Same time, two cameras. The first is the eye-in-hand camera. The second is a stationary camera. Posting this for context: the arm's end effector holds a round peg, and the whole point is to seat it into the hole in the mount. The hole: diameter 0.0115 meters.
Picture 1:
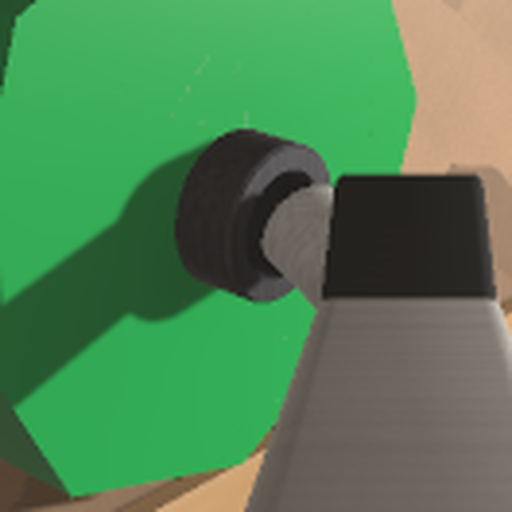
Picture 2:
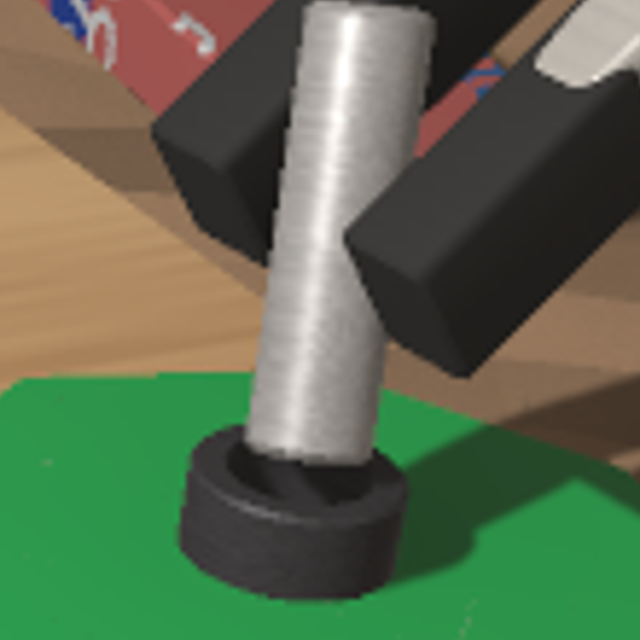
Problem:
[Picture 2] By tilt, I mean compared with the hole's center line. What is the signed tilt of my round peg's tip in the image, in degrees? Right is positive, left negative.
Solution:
2°

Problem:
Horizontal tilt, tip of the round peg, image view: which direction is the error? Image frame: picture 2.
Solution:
Right

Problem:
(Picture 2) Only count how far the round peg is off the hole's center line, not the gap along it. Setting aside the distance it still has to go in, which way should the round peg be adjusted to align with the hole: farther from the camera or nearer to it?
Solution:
Farther

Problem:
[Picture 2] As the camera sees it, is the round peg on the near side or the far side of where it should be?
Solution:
the near side

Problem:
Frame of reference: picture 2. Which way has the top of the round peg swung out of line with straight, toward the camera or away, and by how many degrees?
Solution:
Away from the camera, 21°

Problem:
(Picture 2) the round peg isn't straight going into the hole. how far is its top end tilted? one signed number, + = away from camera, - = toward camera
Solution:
+21°
